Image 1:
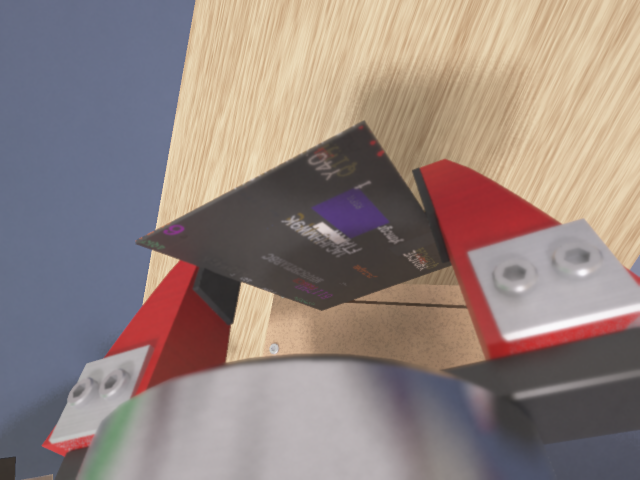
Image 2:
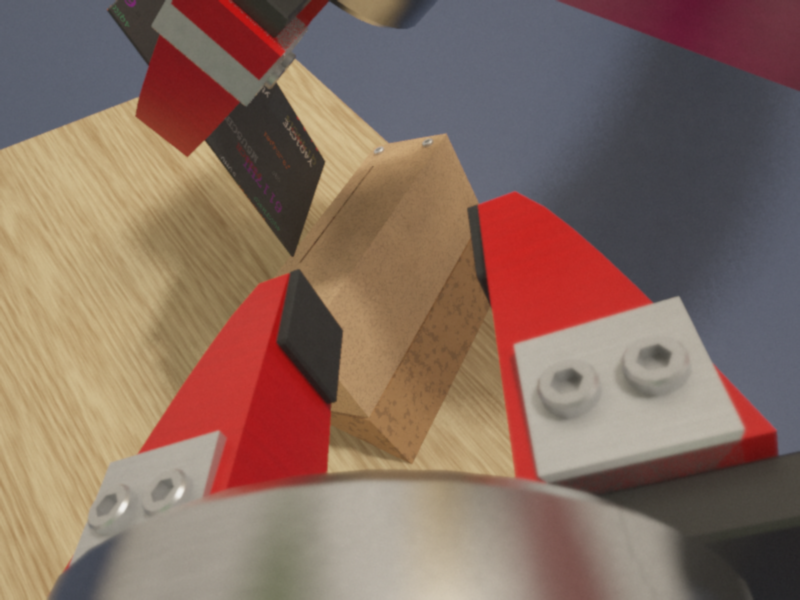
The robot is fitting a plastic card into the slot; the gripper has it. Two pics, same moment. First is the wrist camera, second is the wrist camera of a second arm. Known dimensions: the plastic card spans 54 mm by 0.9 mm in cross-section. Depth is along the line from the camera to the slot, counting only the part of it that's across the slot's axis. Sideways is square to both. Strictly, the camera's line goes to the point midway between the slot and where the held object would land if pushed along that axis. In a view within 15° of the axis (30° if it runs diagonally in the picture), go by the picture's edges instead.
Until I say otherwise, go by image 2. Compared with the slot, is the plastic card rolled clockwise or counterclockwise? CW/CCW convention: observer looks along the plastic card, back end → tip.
counterclockwise
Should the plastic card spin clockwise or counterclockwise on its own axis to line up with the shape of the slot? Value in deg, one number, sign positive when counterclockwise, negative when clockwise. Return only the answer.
-20
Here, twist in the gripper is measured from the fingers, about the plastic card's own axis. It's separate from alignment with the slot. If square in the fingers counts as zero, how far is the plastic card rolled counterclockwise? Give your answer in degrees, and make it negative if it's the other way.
1
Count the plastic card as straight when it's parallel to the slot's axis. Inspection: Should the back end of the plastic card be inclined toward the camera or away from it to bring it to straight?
The back end should be inclined 4° away from the camera.
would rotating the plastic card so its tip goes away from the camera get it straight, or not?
no
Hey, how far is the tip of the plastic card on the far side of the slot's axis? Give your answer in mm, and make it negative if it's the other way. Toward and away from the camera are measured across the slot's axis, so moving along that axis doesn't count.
-1.2
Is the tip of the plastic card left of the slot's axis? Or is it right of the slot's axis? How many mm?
left, 7.6 mm
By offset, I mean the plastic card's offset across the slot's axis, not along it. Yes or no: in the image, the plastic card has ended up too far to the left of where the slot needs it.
Yes
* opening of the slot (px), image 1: (407, 304)
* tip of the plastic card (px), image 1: (385, 287)
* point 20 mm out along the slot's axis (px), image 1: (393, 290)
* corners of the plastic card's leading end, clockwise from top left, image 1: (324, 307), (453, 262), (454, 264), (325, 310)
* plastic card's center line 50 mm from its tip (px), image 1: (322, 246)
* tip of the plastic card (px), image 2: (310, 205)
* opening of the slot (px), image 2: (338, 211)
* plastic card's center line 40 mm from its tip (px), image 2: (246, 111)
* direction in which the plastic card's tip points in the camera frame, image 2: [0.41, 0.66, 0.63]
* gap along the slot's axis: 8.3 mm
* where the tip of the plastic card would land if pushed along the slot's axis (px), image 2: (322, 223)
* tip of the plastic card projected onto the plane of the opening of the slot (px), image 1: (391, 293)
